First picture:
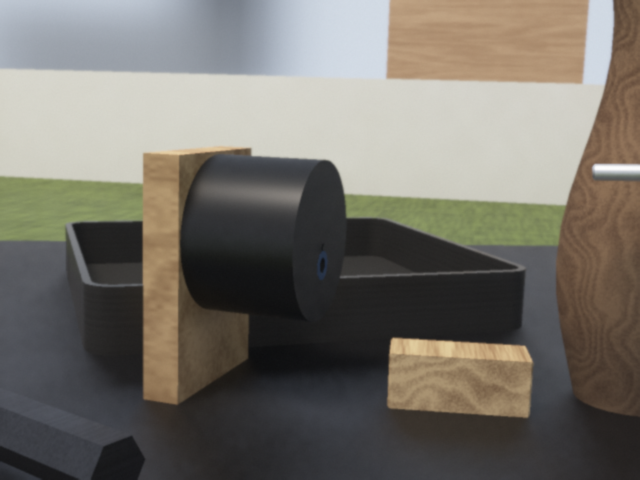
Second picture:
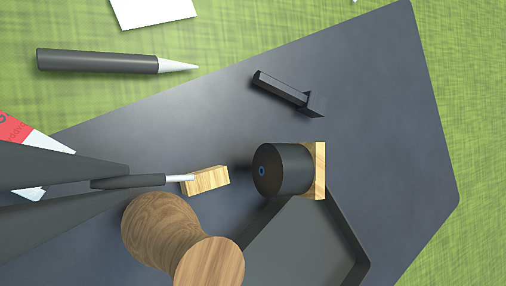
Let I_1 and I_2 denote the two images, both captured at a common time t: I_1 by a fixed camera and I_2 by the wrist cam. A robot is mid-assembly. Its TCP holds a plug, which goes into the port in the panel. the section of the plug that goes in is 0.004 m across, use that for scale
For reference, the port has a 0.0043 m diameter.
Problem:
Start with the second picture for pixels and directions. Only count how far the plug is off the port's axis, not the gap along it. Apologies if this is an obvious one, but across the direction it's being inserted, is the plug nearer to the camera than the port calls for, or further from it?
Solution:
nearer

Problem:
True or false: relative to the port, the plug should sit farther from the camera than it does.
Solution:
True

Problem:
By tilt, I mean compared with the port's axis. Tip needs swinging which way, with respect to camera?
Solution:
Toward the camera.

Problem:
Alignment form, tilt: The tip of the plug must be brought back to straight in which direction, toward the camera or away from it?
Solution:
The tip must be brought back 2° toward the camera.

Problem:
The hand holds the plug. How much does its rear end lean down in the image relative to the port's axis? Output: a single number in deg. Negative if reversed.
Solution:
1
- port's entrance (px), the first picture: (322, 265)
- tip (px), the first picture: (592, 172)
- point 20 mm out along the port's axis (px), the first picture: (394, 272)
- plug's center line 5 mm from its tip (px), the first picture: (614, 172)
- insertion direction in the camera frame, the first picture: [-0.94, -0.08, 0.32]
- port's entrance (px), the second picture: (261, 171)
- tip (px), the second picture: (194, 177)
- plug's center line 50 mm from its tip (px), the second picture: (100, 183)
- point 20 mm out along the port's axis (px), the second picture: (239, 172)
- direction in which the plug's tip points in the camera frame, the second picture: [0.83, 0.01, 0.56]
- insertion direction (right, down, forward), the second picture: [0.85, 0.01, 0.53]
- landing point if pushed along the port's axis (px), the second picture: (283, 172)
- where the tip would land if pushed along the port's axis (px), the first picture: (324, 157)
